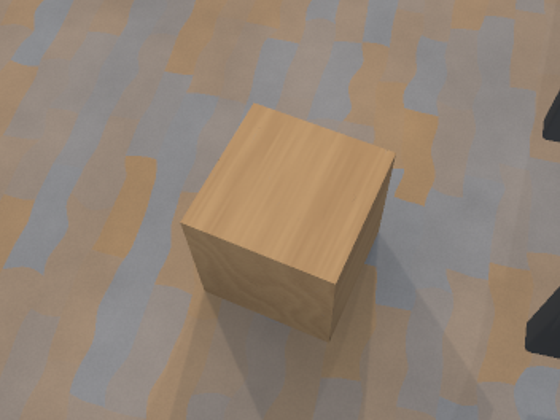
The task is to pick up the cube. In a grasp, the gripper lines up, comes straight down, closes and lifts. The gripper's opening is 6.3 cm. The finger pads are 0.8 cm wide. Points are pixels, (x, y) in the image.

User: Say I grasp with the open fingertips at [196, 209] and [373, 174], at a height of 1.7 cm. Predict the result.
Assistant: It slips out as the fingers close.
